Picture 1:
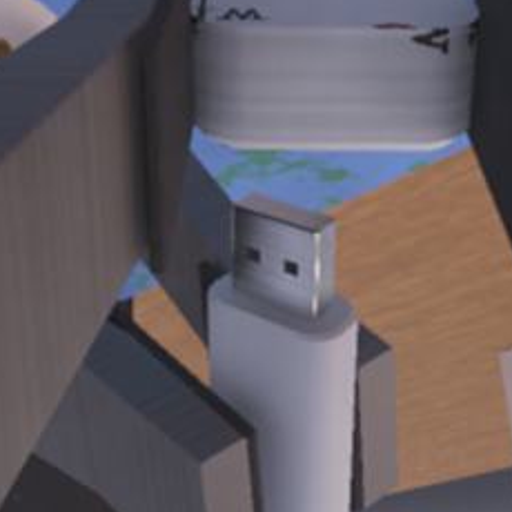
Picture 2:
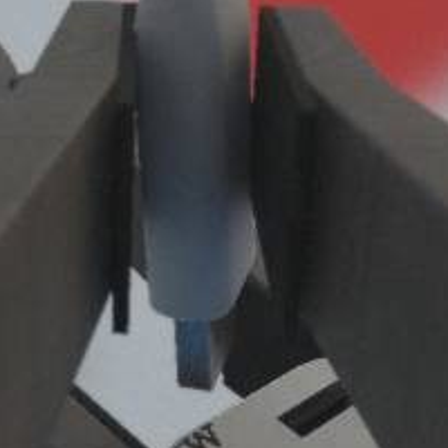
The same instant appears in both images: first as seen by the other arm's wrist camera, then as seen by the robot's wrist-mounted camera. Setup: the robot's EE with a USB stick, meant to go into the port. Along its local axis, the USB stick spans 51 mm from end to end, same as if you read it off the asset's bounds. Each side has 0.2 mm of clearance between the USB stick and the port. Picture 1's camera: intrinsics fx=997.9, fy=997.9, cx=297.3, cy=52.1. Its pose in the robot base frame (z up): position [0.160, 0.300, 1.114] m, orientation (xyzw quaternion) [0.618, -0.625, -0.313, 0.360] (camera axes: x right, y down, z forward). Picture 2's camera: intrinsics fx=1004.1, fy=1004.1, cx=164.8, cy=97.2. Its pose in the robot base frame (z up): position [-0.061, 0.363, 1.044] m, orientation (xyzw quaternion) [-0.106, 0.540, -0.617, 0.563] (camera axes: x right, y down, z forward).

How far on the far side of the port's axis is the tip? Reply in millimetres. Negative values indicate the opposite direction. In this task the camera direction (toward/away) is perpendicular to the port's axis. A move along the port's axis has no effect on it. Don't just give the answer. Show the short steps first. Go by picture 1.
Picture 1: tip at (283, 210), port at (370, 122)
Picture 2: tip at (207, 361), port at (322, 407)
Let g be the gap along the axis, d the offset away from picture 1's camera, and s the offset to the right in picture 1
s ≈ -10.2 mm
In picture 1 it looks 10.8 mm out along the axis: 0.9 g - 0.43 d - 0.02 s = 10.8
In picture 2 it looks -14.7 mm across the axis (right is positive): 0.79 d + 0.61 s = -14.7
Solving: g = 6.6 mm, d = -10.7 mm
=> -10.7

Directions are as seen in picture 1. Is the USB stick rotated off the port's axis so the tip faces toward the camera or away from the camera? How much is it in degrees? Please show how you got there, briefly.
Tip at (283, 210)
30 mm back along its center line: (279, 421)
If it were straight, that would be at (280, 414)
The difference has a component of 7.0 px toward the camera
At about 5.51 px/mm, that's 7.0 / 5.51 = 1.3 mm
Its back end leans asin(1.3 / 30) = 2° that way, so its tip points away from the camera
=> 2 degrees away

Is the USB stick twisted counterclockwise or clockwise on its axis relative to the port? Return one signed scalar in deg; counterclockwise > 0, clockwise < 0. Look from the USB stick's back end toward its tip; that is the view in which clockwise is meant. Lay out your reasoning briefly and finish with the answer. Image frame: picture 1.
Across its tip, its midline runs from (241, 197) to (327, 224)
Matched to the port, that would run from (232, 210) to (334, 211)
So it's rolled about 33° counterclockwise
=> 33

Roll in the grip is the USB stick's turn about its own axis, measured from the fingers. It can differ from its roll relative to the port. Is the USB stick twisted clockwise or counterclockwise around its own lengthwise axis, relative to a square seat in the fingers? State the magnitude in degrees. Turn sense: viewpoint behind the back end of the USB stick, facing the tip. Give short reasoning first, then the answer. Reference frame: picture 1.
Across its tip, its midline runs from (241, 197) to (327, 224)
Square in the fingers, that would run from (253, 191) to (315, 230)
So it's rolled about 19° clockwise
=> 19 degrees clockwise

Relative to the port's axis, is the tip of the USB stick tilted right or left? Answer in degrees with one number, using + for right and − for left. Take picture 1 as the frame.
0
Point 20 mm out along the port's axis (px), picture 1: (363, 260)
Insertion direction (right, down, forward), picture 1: [0.02, -0.93, -0.36]
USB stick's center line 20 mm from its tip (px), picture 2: (201, 223)
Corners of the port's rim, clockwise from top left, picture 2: (275, 418), (340, 378), (368, 396), (302, 438)
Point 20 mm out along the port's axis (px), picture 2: (328, 275)
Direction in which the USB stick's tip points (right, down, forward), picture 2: [0.05, 0.93, 0.36]
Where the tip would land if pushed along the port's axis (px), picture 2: (208, 404)
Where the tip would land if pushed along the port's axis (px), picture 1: (284, 159)

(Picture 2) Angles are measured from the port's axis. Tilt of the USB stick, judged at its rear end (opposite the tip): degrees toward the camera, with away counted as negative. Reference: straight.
-2°

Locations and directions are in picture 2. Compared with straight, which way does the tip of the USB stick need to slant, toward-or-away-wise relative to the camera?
Away from the camera
